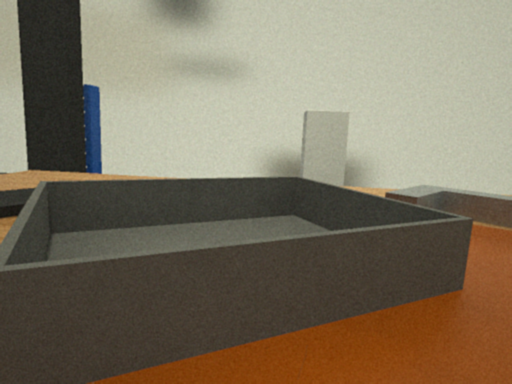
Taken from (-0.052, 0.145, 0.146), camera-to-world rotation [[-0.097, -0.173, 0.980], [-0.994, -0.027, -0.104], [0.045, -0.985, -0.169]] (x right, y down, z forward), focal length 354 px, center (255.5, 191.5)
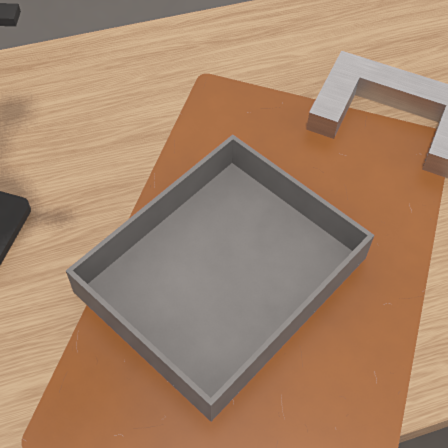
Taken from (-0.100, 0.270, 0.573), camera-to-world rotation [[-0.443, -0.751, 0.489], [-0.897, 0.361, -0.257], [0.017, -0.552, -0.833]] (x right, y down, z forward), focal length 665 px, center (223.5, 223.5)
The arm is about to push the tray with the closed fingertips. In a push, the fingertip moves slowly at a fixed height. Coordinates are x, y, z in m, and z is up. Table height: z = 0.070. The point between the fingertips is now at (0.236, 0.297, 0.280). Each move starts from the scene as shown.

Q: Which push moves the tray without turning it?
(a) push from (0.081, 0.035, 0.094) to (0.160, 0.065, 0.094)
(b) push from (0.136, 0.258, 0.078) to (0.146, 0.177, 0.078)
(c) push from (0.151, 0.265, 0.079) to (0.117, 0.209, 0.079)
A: (b)

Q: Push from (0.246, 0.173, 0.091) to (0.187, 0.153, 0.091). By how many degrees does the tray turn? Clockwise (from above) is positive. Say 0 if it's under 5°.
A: 0

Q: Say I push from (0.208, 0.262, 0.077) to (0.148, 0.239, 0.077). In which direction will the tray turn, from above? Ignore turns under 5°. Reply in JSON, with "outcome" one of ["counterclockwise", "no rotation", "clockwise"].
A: {"outcome": "counterclockwise"}

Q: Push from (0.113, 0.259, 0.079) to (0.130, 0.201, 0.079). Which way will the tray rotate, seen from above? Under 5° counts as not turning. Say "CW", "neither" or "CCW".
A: neither

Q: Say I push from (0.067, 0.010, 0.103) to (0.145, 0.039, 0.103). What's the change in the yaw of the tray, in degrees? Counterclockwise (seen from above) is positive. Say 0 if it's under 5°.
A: 15

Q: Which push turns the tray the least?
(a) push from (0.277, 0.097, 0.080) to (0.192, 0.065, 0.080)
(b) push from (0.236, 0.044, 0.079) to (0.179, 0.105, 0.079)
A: (b)

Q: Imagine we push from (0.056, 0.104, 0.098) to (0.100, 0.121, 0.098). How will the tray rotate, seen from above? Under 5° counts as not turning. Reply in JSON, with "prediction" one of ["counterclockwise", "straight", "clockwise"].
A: {"prediction": "straight"}

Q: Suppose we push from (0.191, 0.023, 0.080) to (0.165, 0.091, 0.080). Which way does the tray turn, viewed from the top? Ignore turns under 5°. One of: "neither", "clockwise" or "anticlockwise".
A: neither
